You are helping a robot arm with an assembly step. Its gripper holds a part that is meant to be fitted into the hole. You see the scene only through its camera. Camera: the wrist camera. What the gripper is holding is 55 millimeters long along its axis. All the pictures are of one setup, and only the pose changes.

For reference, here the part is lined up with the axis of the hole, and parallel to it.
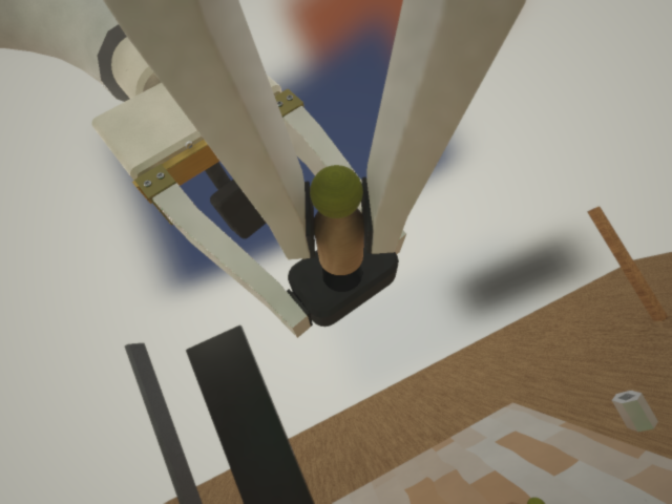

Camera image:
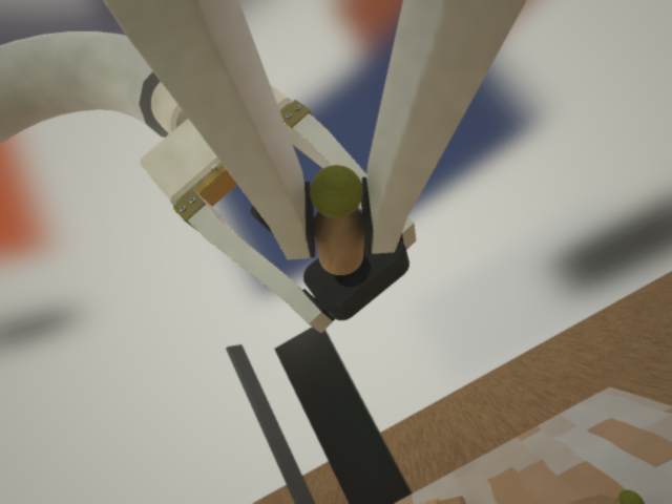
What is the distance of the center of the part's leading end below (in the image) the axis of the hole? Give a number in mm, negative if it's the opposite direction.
4.9
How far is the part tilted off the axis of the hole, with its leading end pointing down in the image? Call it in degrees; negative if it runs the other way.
1
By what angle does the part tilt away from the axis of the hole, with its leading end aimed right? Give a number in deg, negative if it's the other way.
-14
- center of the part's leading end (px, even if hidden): (340, 255)

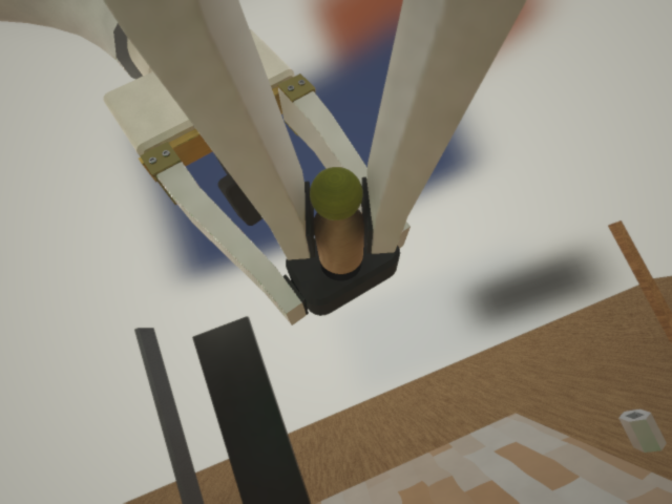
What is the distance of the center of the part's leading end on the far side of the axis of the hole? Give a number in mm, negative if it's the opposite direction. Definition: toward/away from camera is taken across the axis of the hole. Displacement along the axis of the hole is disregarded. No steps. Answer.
-2.1
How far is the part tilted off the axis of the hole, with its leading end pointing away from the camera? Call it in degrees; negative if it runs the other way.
2
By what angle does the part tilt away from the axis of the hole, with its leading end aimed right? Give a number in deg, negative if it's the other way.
0
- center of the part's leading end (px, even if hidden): (341, 254)

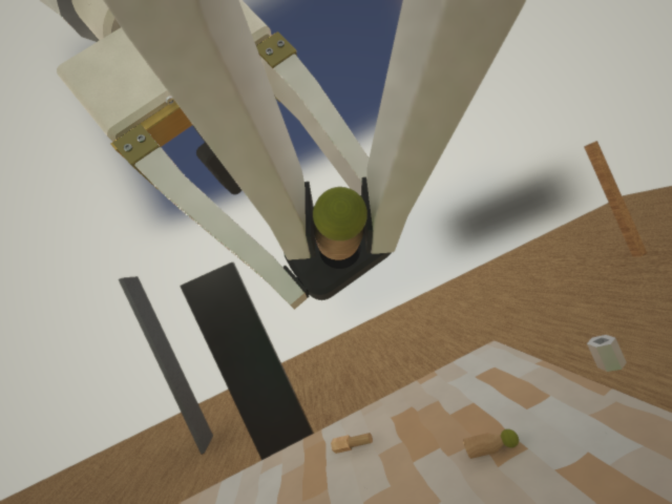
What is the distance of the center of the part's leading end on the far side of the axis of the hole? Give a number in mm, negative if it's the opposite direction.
1.6
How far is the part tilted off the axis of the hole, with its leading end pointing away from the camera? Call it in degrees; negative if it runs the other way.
10
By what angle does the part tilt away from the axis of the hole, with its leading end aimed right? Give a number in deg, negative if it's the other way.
-1
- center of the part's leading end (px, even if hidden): (338, 238)

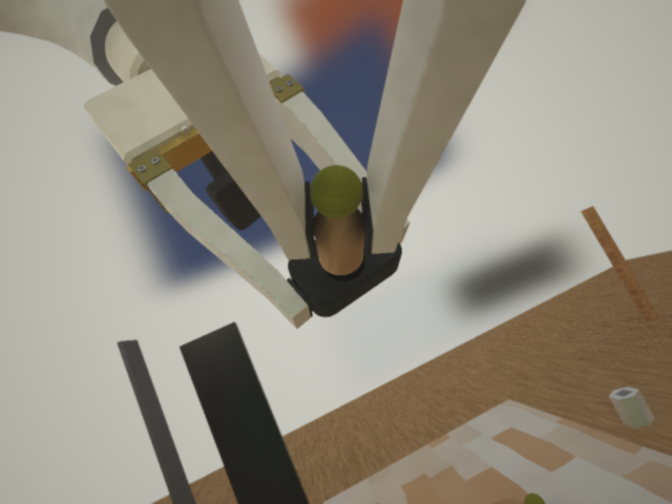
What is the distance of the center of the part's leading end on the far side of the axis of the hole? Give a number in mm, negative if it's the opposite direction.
-2.3
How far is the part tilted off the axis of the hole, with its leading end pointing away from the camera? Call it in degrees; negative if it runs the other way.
0
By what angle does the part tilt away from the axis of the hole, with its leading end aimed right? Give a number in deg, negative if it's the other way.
1
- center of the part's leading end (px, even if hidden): (340, 255)

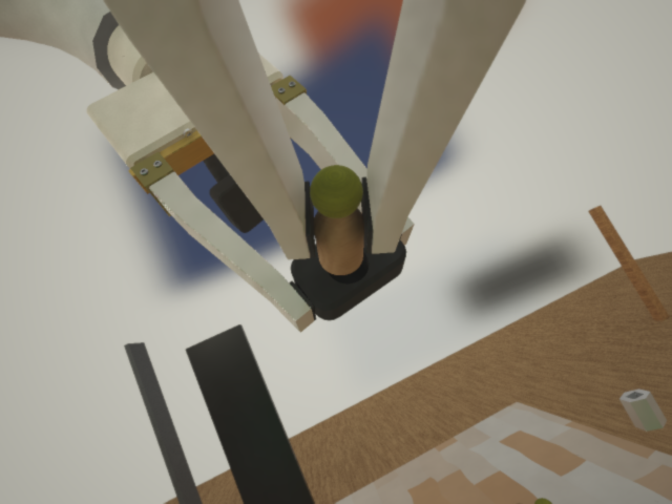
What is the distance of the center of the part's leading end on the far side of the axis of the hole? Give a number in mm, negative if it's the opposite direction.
-0.2
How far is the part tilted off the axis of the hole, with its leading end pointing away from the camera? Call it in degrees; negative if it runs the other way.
0
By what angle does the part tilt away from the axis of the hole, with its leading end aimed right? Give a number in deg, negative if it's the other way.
0
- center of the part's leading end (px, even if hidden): (340, 255)

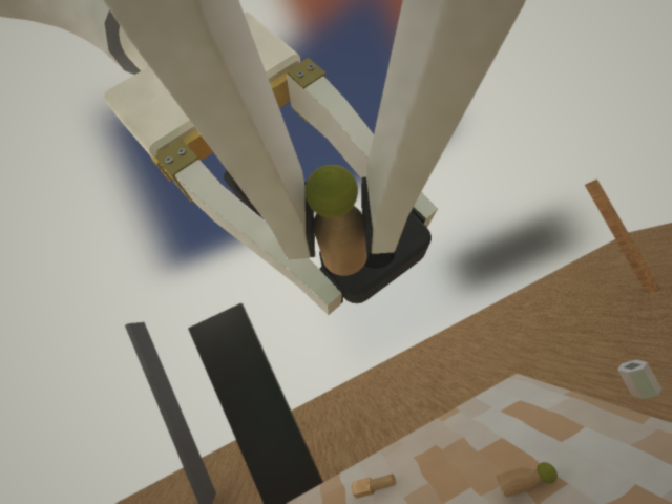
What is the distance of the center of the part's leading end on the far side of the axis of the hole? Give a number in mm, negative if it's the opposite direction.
-9.6
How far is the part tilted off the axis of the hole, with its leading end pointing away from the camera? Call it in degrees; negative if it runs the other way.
-4
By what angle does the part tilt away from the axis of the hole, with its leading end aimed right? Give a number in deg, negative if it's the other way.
5
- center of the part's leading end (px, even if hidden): (345, 256)

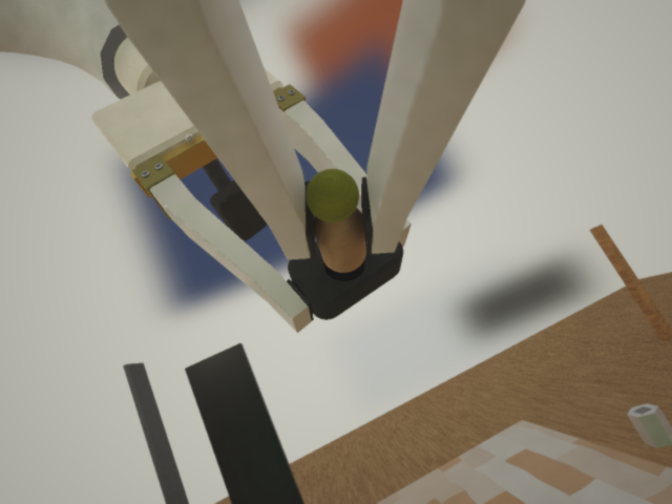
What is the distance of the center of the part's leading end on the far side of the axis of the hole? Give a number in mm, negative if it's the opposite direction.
-0.1
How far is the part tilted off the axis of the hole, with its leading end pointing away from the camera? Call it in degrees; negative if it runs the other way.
7
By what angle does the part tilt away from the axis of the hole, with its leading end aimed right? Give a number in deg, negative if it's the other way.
3
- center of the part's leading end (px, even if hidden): (344, 252)
